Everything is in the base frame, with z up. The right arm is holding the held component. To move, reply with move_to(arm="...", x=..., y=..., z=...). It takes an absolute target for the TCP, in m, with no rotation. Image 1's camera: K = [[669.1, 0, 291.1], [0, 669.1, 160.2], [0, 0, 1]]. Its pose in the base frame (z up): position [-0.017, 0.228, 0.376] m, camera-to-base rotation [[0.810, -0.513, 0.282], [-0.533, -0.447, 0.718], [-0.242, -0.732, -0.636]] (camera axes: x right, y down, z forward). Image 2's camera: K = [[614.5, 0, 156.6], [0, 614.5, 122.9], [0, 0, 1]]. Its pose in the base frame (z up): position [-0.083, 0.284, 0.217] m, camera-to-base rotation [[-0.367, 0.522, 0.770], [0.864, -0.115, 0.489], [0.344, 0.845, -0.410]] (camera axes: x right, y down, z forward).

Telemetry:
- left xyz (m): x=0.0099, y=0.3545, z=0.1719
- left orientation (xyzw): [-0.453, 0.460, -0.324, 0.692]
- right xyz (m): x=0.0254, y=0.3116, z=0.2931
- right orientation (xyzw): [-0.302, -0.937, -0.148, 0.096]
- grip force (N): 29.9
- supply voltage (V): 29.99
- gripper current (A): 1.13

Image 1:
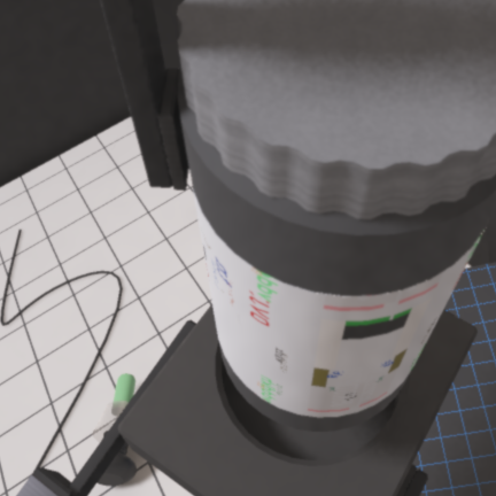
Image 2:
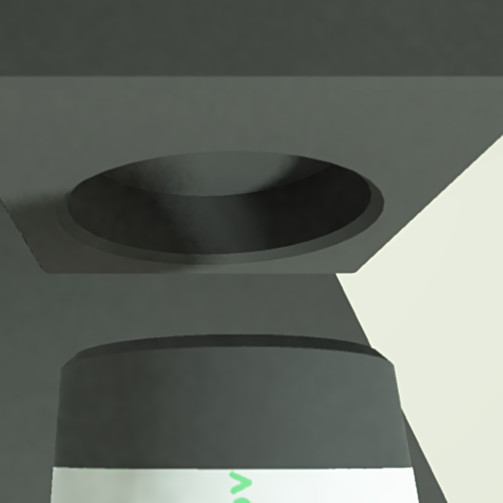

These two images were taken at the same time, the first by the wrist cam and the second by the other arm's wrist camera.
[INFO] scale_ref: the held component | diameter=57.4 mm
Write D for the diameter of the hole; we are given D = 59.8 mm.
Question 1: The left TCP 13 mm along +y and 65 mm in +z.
move_to(arm="left", x=0.0099, y=0.3675, z=0.2369)
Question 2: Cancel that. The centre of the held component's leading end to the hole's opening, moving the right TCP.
move_to(arm="right", x=0.0232, y=0.3206, z=0.2685)
